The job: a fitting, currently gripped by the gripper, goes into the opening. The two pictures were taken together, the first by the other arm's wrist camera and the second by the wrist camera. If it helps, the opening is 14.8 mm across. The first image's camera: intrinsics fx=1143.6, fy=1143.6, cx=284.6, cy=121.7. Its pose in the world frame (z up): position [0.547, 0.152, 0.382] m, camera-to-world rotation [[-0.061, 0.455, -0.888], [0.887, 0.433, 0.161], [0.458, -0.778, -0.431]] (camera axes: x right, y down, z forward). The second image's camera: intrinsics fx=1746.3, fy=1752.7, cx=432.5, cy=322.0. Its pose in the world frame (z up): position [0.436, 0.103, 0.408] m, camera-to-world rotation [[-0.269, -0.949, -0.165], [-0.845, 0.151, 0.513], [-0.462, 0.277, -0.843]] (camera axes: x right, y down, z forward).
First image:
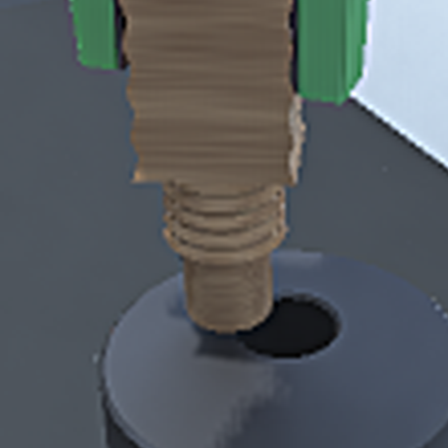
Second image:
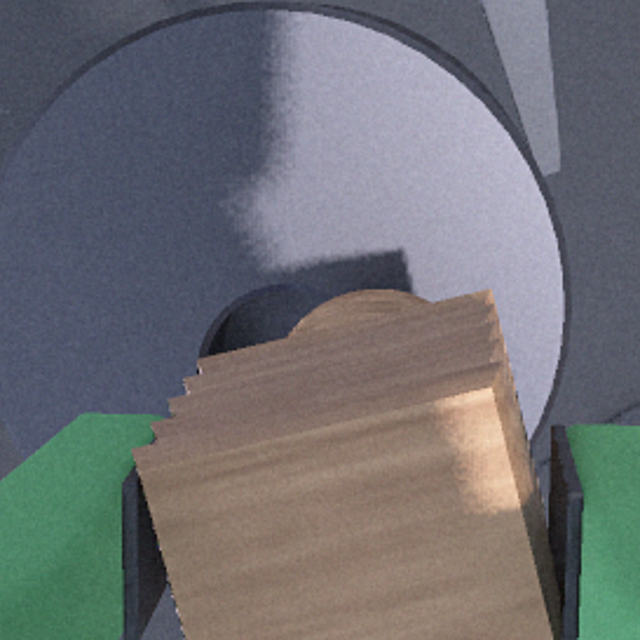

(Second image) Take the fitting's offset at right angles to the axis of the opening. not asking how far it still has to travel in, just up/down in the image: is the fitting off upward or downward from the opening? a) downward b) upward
b
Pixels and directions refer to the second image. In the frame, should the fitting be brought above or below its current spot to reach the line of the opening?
Below
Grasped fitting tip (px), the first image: (229, 306)
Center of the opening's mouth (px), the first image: (286, 323)
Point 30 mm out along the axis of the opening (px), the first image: (283, 145)
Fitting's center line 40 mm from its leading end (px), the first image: (218, 59)
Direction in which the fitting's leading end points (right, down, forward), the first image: [0.01, 0.89, 0.46]
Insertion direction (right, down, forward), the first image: [0.01, 0.89, 0.46]
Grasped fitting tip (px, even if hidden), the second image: (385, 364)
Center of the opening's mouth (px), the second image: (288, 374)
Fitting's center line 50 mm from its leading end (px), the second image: (353, 535)
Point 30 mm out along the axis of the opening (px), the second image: (250, 461)
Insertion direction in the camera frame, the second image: [0.01, -0.17, 0.98]
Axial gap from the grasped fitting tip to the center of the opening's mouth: 2.3 mm
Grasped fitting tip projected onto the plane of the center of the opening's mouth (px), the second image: (386, 359)
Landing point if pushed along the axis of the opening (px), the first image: (229, 318)
